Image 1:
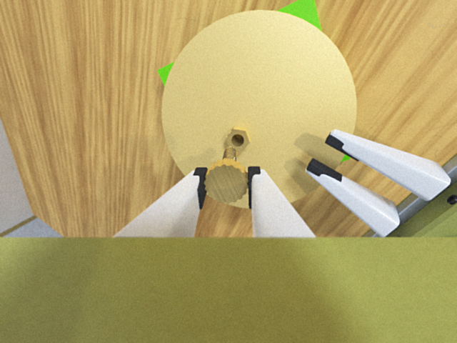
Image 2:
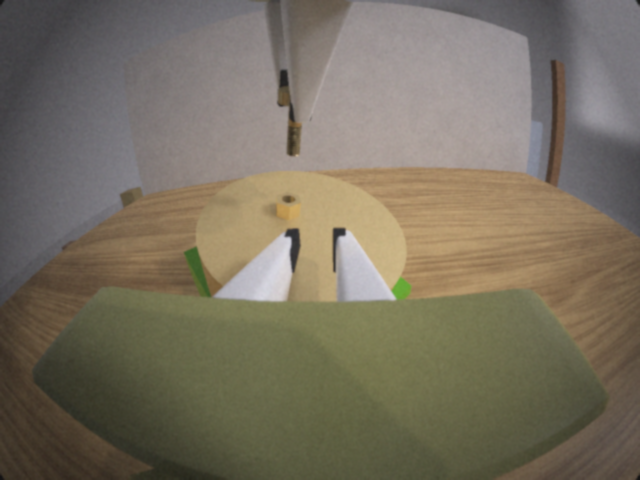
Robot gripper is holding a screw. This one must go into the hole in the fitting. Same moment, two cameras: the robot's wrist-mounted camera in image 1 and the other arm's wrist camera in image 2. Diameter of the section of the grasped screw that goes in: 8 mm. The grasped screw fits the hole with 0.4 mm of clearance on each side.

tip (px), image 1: (230, 152)
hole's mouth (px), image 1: (237, 140)
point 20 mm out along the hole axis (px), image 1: (234, 148)
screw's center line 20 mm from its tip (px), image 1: (228, 167)
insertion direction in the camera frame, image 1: [0.12, -0.38, 0.92]
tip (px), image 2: (293, 153)
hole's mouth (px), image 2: (288, 199)
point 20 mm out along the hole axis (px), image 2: (291, 171)
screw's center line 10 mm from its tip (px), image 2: (293, 138)
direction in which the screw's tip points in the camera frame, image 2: [-0.11, 0.66, 0.74]
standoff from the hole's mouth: 31 mm
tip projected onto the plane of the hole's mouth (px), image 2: (288, 198)
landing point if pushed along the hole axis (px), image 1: (236, 140)
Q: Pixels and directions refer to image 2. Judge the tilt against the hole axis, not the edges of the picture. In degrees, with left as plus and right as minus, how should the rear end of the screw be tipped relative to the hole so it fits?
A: -3°
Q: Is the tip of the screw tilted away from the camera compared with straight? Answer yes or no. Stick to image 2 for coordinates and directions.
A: yes
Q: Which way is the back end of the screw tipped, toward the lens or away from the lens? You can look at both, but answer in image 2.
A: Toward the lens
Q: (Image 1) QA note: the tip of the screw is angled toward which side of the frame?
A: Left
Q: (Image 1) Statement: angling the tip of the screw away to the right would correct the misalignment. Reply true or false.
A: true
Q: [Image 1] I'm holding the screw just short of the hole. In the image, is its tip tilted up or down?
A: Up
